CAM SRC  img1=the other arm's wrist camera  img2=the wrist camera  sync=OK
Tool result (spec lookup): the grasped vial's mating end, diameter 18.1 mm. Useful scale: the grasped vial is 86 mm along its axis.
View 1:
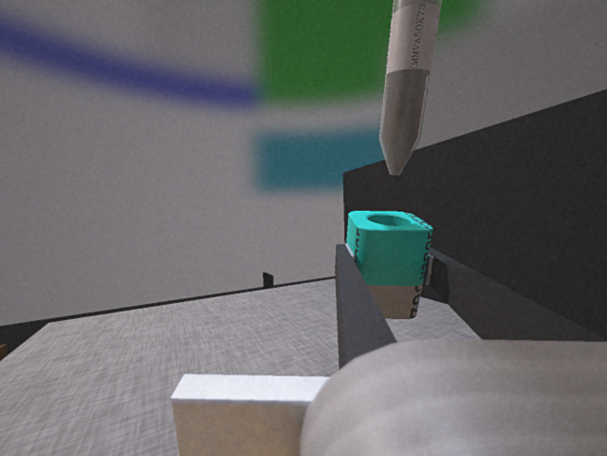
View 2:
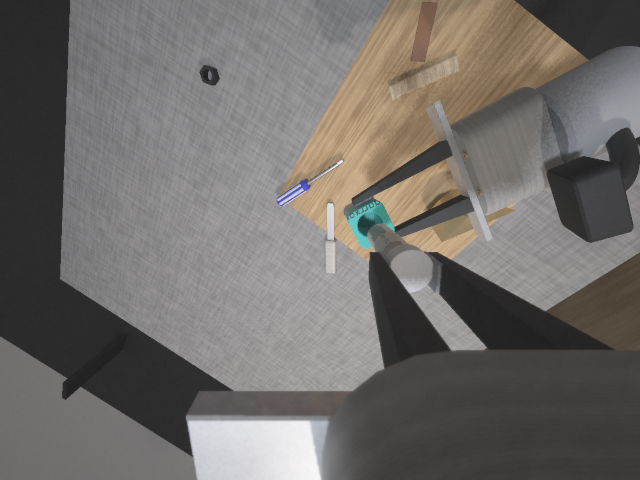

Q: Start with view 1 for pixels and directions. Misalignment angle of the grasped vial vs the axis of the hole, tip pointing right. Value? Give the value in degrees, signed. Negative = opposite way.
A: 0
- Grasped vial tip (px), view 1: x=394, y=174
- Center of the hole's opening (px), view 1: x=389, y=218
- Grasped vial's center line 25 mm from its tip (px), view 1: x=401, y=118
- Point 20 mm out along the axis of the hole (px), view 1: x=394, y=179
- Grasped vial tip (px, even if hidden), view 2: x=375, y=230
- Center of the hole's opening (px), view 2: x=370, y=224
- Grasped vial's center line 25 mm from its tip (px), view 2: x=382, y=238
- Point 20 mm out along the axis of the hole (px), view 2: x=374, y=229
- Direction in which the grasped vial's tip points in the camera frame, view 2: [0.01, -0.26, 0.96]
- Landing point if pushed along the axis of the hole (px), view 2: x=370, y=224
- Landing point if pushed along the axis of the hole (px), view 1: x=389, y=218
